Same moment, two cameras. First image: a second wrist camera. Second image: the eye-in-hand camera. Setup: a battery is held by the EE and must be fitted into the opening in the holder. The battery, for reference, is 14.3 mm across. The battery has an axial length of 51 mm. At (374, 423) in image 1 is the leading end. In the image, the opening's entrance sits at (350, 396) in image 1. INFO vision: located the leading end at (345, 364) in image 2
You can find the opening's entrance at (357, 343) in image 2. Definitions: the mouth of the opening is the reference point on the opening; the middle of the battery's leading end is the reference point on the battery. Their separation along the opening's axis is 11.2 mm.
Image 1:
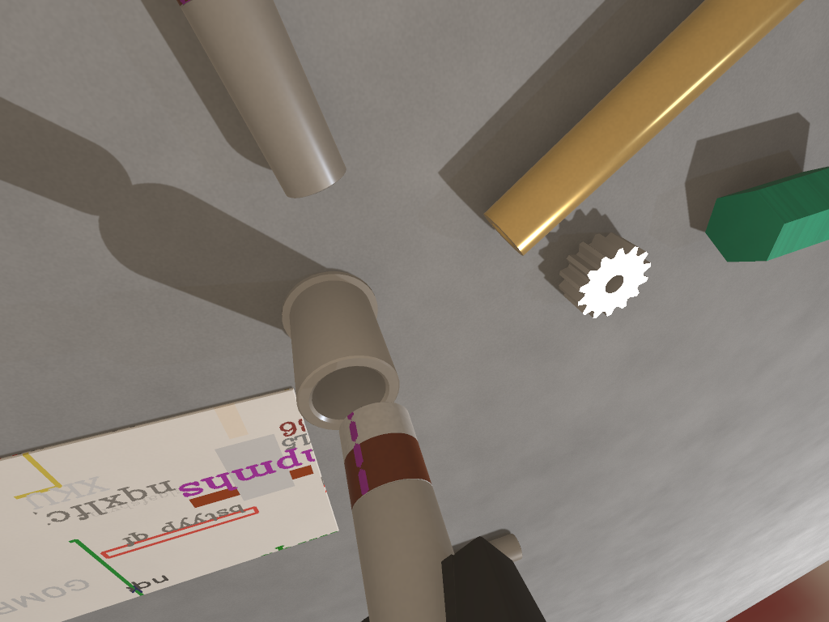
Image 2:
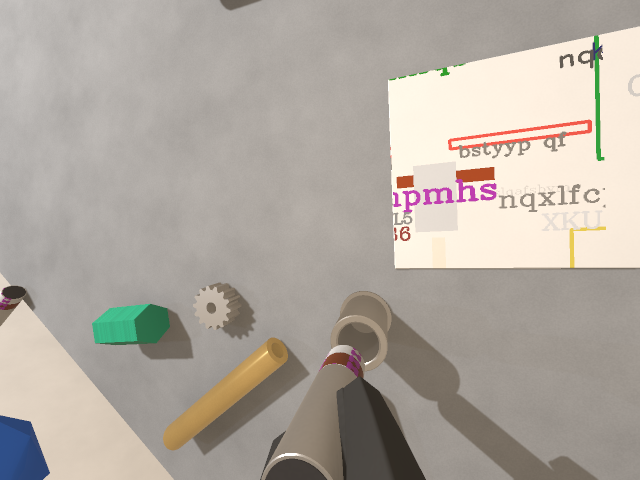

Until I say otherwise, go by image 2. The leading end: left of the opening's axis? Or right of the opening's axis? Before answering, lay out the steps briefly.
Leading end at (345, 364), opening at (357, 343)
Gap along the axis ≈ 11.2 mm
Pushed straight in, it lands at (349, 349)
Its miss has a component of 6.0 px left
Scale that way ≈ 2.54 px/mm
Offset = 6.0 / 2.54 = 2.4 mm
Final answer: Left
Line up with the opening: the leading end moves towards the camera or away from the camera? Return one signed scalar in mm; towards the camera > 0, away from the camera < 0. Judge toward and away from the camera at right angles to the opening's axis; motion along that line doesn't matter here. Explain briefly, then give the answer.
Image 2: leading end at (345, 364), opening at (357, 343)
Image 1: leading end at (374, 423), opening at (350, 396)
Let g be the gap along the axis, d the offset away from image 2's camera, and s the offset to the right in image 2
s ≈ -2.4 mm
In image 2 it looks 8.2 mm out along the axis: 0.44 g + 0.9 d + 0.02 s = 8.2
In image 1 it looks 6.4 mm out along the axis: 0.74 g - 0.64 d - 0.22 s = 6.4
Solving: g = 11.1 mm, d = 3.7 mm
Final answer: 3.7
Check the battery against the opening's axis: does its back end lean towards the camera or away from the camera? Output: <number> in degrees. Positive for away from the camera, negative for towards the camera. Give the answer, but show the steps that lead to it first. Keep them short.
If it were straight, the battery would be seen about 31° from end-on
It's seen about 26° from end-on
Its back end leans 31 - 26 = 5° towards the camera, so its leading end points away from the camera
Final answer: -5
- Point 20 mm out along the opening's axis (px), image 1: (368, 474)
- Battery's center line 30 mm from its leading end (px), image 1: (416, 595)
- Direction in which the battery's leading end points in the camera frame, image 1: [-0.28, -0.63, 0.72]
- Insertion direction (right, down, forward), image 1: [-0.30, -0.56, 0.77]
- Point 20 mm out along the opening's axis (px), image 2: (350, 371)
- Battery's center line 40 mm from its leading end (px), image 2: (315, 452)
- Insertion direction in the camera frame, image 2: [0.27, -0.03, 0.96]
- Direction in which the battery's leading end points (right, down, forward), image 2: [0.25, 0.06, 0.97]
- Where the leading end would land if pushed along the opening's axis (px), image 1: (363, 384)
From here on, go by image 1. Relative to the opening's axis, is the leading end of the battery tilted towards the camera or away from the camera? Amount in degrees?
Towards, 5°
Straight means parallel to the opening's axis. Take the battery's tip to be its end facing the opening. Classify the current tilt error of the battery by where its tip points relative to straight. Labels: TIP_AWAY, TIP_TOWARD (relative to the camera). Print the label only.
TIP_TOWARD
